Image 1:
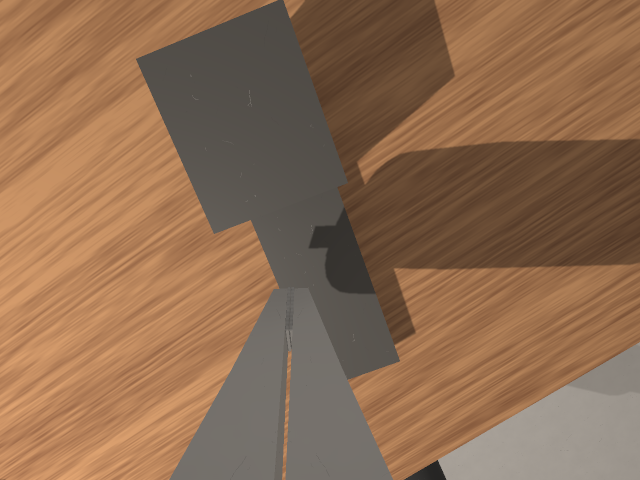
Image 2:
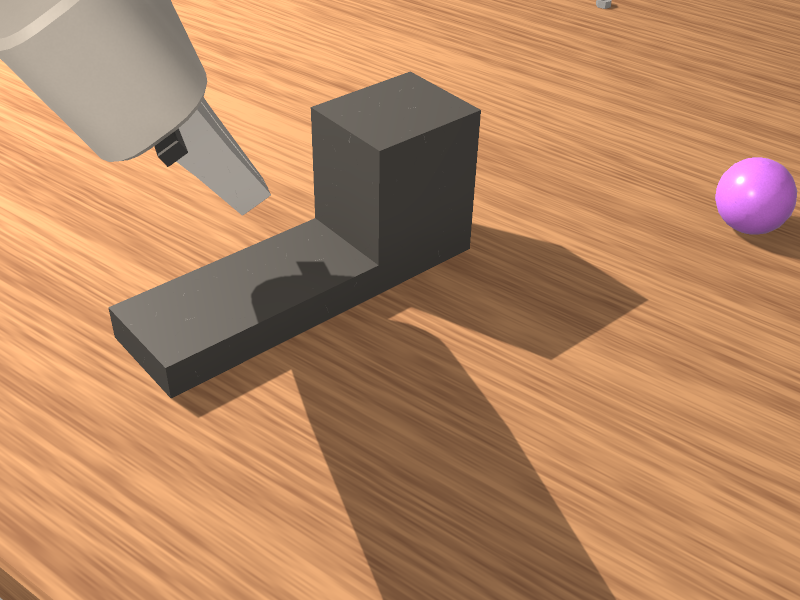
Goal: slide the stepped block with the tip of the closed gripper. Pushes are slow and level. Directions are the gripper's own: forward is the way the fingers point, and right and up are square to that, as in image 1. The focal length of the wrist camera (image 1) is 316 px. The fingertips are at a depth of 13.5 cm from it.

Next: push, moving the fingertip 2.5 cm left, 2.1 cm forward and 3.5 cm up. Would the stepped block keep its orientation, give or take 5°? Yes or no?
No
